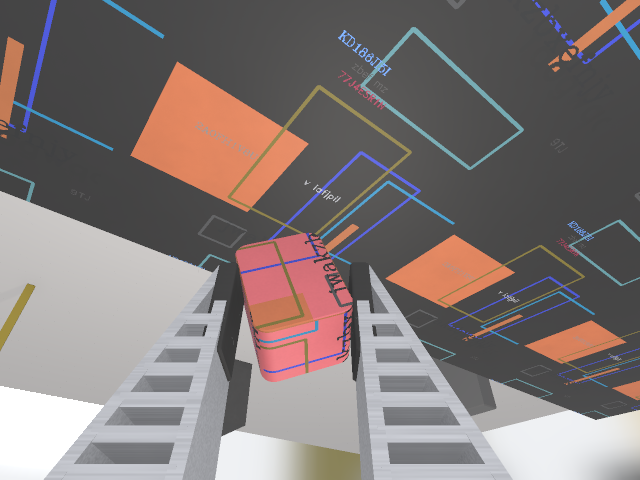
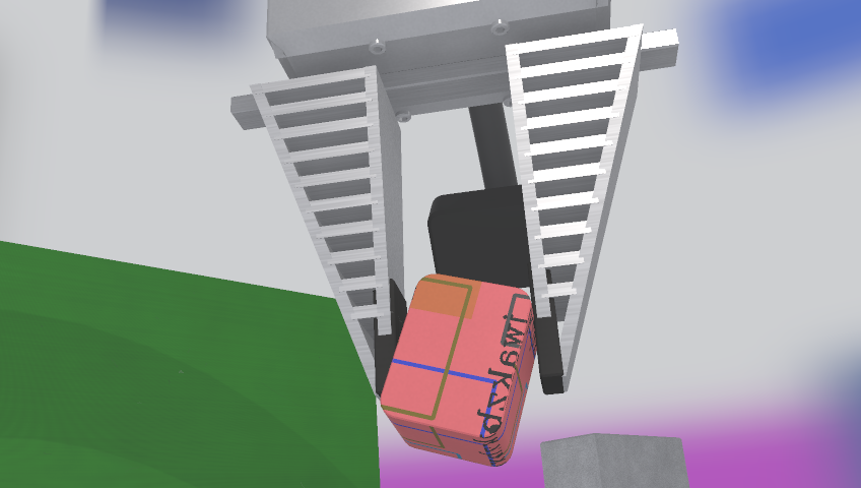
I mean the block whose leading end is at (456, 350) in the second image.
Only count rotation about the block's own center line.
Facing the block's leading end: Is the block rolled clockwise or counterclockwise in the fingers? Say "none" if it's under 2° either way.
Clockwise
